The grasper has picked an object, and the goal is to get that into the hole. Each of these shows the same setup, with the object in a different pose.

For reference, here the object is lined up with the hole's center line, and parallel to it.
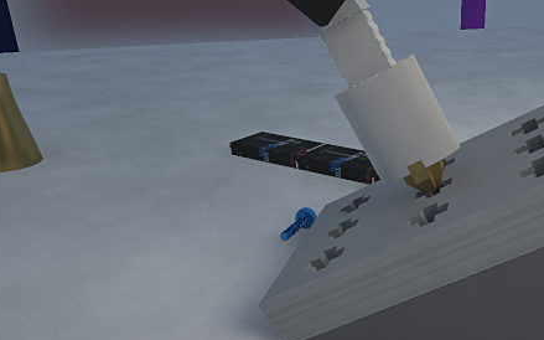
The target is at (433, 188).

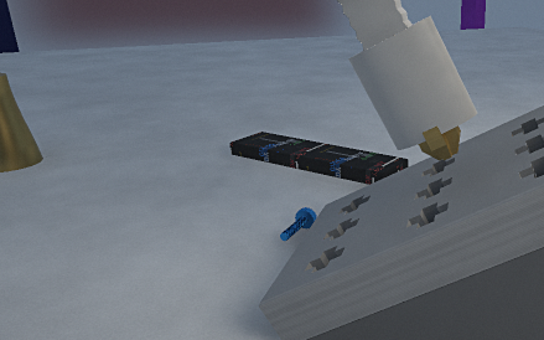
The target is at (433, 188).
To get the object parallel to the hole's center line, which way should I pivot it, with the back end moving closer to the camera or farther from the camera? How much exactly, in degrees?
0°
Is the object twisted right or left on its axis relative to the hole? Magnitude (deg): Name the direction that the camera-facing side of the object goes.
left, 3°
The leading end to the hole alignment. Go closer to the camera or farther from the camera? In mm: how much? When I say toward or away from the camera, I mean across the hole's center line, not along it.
farther, 3.2 mm
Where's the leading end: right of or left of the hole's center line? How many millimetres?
right, 9.8 mm
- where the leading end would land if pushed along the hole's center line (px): (460, 177)
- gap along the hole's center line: 8.6 mm

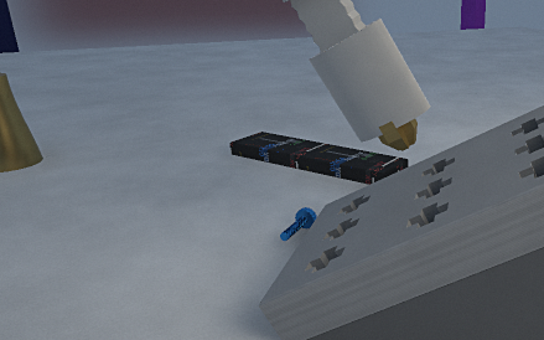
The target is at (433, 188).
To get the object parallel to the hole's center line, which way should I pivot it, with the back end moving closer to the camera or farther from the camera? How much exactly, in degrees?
farther, 3°
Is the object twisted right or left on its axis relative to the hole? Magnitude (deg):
left, 9°
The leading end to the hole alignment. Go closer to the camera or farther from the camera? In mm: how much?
closer, 12.4 mm
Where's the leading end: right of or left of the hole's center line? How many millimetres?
left, 0.9 mm
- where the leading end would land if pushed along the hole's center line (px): (426, 180)
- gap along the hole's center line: 14.7 mm

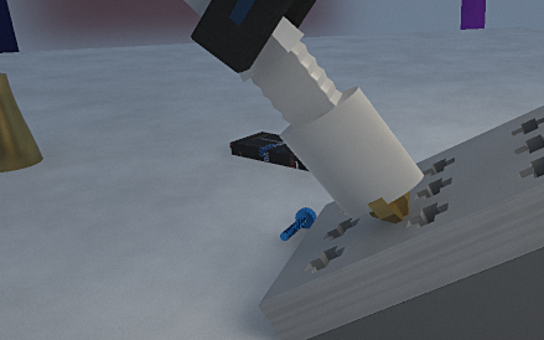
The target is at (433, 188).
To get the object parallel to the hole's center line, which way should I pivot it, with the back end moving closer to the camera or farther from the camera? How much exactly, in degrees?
farther, 9°
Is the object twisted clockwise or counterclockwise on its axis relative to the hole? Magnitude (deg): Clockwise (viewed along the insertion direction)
clockwise, 7°
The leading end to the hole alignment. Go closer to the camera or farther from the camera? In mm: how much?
farther, 11.3 mm
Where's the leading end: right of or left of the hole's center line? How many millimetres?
left, 13.8 mm
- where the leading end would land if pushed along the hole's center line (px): (401, 218)
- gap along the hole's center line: 0.9 mm

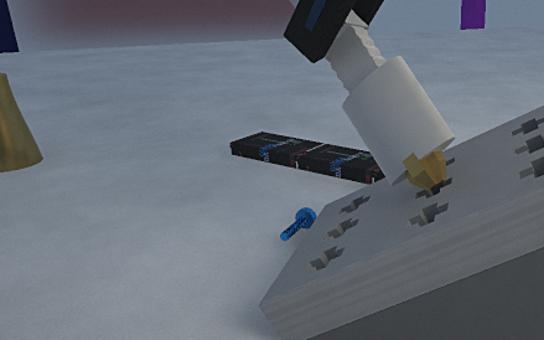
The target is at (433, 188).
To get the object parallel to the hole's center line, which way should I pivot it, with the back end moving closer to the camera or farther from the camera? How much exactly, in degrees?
closer, 25°
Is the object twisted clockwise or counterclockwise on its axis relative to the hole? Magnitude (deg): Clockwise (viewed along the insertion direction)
clockwise, 13°
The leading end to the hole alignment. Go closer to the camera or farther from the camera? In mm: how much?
farther, 3.7 mm
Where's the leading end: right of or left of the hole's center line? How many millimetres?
right, 1.7 mm
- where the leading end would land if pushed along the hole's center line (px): (439, 189)
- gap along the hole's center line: 1.6 mm

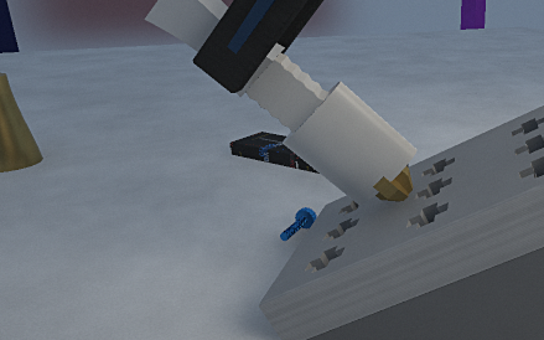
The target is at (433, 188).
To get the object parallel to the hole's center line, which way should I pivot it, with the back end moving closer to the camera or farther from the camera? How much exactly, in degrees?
farther, 4°
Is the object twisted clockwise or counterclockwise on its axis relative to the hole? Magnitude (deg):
clockwise, 2°
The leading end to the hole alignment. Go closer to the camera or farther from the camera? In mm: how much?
closer, 3.5 mm
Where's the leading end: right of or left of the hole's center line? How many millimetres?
left, 9.1 mm
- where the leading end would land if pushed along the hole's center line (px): (408, 198)
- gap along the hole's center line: 1.9 mm

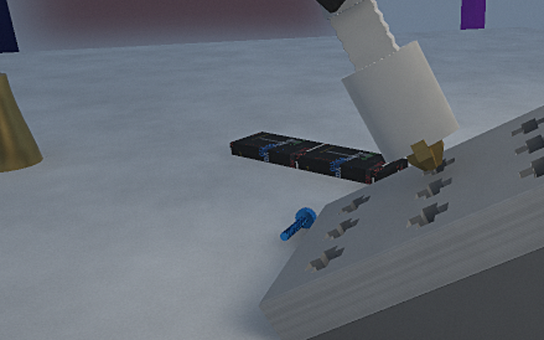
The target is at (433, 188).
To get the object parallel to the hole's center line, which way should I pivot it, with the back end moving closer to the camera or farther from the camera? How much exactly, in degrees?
0°
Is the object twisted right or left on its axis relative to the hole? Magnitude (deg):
right, 2°
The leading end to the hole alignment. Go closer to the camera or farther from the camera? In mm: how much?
closer, 12.0 mm
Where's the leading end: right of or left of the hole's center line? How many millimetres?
right, 3.7 mm
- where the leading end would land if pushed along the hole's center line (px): (438, 174)
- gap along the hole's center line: 3.5 mm

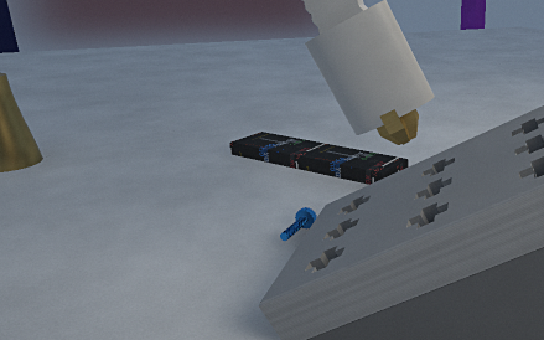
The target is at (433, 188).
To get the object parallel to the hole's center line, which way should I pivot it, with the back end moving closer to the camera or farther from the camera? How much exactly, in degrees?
0°
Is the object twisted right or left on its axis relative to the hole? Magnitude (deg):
0°
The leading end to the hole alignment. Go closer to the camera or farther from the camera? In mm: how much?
closer, 0.1 mm
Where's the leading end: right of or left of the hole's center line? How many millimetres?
0.0 mm
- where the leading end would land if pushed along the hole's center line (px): (433, 188)
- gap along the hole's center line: 19.0 mm
